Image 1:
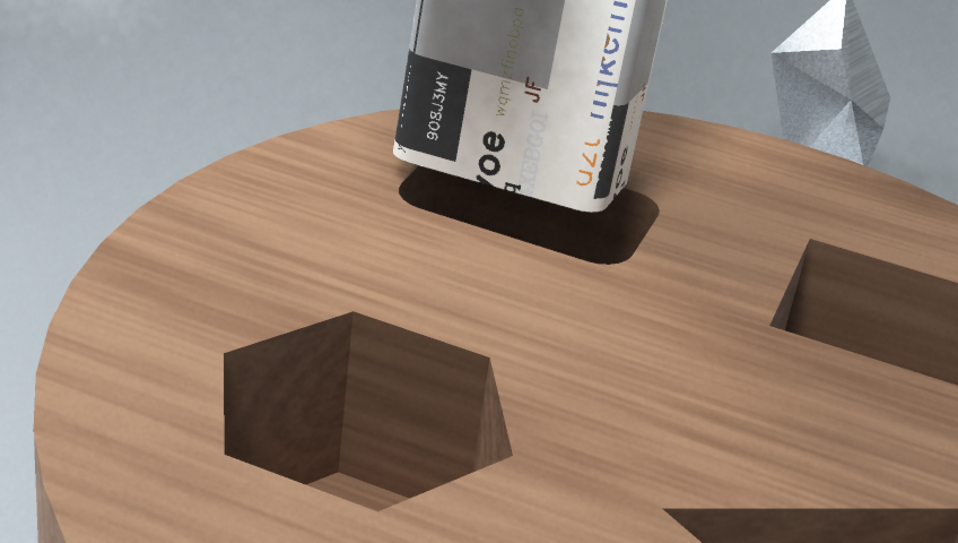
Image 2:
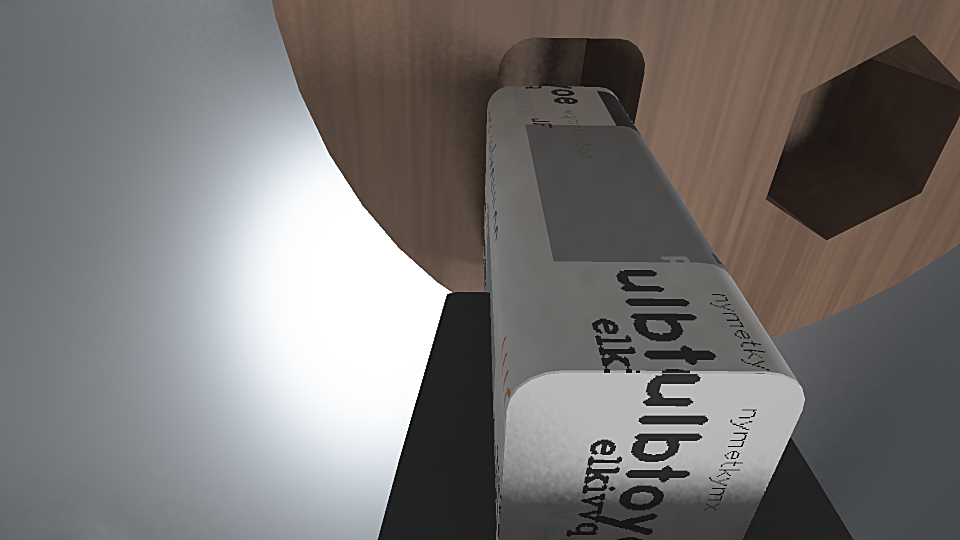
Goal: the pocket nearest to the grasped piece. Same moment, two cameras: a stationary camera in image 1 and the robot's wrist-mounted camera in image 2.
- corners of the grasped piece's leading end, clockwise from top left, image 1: [385, 156], [432, 122], [632, 177], [599, 216]
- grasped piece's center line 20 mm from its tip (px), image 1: [531, 61]
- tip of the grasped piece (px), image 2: [546, 187]
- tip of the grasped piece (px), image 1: [511, 167]
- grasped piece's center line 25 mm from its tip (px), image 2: [562, 256]
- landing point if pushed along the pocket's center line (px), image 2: [541, 180]

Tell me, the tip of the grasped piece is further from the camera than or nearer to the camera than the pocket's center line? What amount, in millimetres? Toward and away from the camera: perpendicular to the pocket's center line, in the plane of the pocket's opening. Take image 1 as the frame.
further, 5 mm

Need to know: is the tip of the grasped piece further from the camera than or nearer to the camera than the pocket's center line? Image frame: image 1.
further
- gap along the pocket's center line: 3 mm
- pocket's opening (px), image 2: [562, 154]

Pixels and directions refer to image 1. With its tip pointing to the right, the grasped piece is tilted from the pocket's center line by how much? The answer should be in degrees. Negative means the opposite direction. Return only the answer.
-2

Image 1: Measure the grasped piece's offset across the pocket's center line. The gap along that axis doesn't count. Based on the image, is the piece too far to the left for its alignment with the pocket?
Yes
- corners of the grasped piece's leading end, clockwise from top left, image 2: [487, 85], [622, 87], [594, 272], [483, 271]

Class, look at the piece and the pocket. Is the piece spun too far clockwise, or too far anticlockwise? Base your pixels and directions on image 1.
anticlockwise

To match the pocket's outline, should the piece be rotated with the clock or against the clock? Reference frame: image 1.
with
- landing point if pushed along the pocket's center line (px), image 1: [509, 182]
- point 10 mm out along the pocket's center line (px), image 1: [537, 150]
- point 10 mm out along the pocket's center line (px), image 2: [577, 176]
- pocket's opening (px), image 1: [530, 199]

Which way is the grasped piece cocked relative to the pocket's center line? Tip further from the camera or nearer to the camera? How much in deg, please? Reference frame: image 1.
nearer, 9°

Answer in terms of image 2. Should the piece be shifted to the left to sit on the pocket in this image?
No

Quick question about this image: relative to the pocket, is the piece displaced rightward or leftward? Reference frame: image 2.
It's displaced leftward.

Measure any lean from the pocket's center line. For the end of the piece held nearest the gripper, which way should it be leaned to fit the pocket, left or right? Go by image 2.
right

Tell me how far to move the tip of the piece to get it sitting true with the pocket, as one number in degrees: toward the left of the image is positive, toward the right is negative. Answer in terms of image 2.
9°
